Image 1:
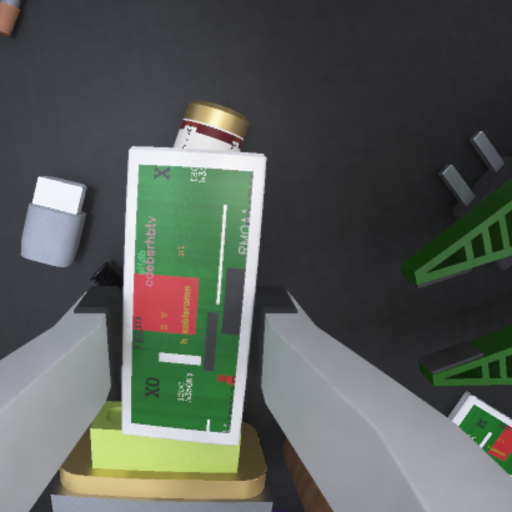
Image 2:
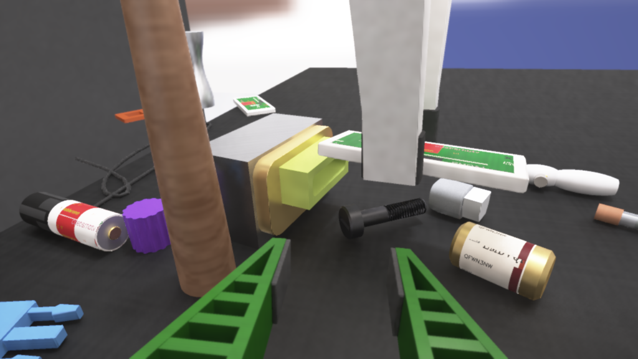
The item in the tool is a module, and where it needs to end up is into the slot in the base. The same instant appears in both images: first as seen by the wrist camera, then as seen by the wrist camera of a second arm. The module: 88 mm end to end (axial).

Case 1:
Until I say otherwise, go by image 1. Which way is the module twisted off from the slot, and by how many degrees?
Clockwise, 7°
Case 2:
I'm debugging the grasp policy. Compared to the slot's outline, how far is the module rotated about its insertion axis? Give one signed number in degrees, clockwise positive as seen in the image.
7°
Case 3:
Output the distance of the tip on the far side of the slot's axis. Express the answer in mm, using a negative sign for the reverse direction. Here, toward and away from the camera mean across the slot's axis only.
-20.2
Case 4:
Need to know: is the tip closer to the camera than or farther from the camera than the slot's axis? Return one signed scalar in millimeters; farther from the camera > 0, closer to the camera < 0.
-20.2
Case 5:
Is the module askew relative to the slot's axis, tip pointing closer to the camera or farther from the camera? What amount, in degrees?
1° closer
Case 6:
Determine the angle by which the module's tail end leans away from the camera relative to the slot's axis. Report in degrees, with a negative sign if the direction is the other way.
1
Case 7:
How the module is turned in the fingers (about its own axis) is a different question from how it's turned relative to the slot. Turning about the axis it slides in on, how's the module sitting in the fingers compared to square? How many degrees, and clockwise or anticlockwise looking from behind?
5 degrees clockwise
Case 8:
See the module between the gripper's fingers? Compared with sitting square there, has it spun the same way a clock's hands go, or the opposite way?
It has spun the same way as a clock's hands, by 5°.
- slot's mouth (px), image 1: [166, 417]
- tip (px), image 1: [180, 437]
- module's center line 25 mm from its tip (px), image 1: [184, 366]
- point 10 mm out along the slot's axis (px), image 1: [166, 392]
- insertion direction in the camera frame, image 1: [-0.05, 0.95, 0.30]
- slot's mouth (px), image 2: [330, 172]
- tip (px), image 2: [333, 141]
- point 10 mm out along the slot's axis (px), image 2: [347, 175]
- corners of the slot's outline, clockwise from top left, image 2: [312, 177], [345, 149], [345, 167], [313, 198]
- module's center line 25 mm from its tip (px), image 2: [379, 149]
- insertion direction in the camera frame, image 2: [-0.89, -0.18, 0.42]
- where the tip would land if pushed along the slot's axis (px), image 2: [326, 140]
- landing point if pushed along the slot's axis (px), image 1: [179, 447]
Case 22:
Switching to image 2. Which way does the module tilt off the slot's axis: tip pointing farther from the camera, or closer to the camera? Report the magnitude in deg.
0°
